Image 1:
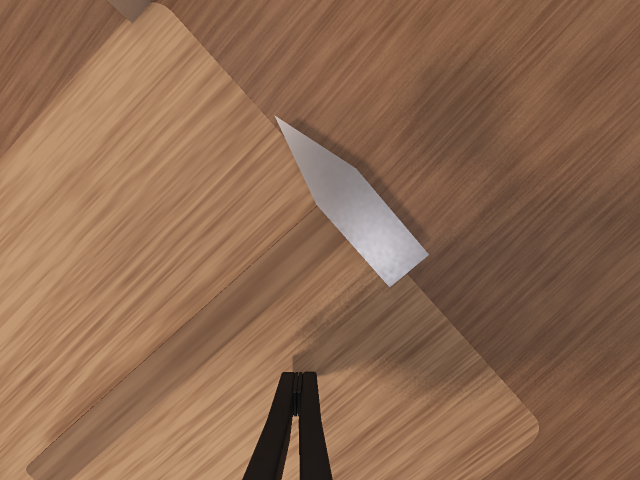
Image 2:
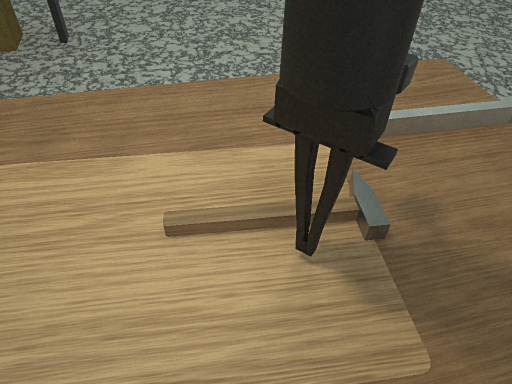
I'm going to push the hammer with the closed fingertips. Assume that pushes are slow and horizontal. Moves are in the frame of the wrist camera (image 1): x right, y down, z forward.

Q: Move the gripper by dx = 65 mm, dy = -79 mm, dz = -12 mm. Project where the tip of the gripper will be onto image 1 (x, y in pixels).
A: (448, 213)

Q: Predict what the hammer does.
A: It slides, and turns counterclockwise by about 45° (seen from above).

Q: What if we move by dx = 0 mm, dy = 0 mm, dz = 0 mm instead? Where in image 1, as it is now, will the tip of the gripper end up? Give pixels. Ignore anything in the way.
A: (298, 383)
